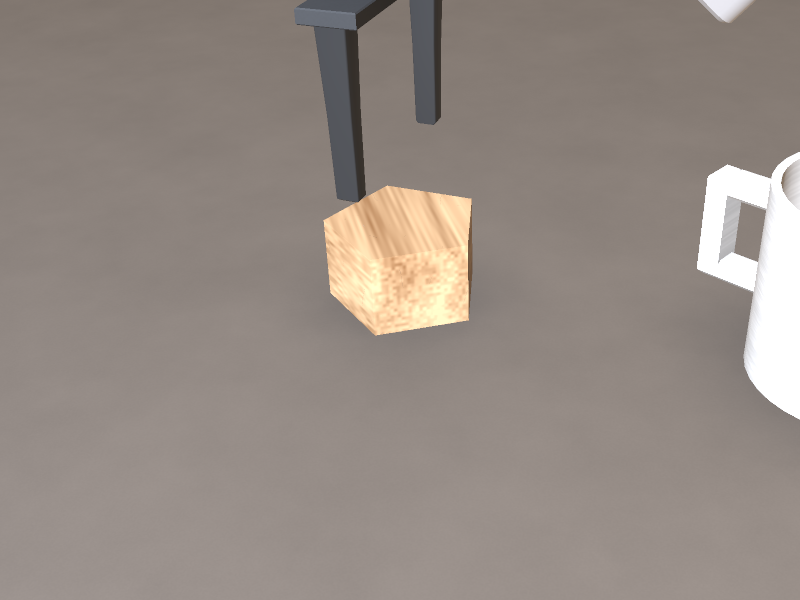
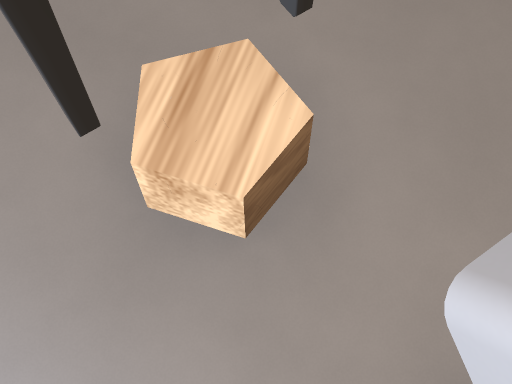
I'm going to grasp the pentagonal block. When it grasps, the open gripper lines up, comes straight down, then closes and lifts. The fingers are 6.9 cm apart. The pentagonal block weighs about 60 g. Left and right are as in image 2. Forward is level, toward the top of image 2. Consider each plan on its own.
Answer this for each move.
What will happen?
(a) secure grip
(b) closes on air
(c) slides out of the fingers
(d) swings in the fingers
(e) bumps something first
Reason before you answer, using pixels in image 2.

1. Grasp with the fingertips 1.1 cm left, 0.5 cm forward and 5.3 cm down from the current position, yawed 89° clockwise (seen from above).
Open fingertips: (131, 75) and (231, 202)
Their height above the table: 1.4 cm
Way in: a finger hits the pentagonal block at (220, 182).
Answer: e

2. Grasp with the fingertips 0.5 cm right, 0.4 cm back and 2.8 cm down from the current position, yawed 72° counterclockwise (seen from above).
Open fingertips: (192, 42) and (246, 209)
Their height above the table: 3.9 cm
Way in: clear.
Between the pads: nothing. They close 0.3 cm short of it.
Answer: b

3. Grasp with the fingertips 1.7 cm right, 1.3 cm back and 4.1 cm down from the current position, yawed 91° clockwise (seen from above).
Open fingertips: (201, 95) and (310, 238)
Their height above the table: 2.6 cm
Way in: a finger hits the pentagonal block at (207, 74).
Answer: e

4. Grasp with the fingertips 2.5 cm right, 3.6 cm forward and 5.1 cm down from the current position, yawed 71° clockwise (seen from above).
Open fingertips: (204, 26) and (345, 109)
Their height above the table: 1.6 cm
Way in: clear.
Between the pads: nothing. They close 0.3 cm to the side of it.
Answer: b
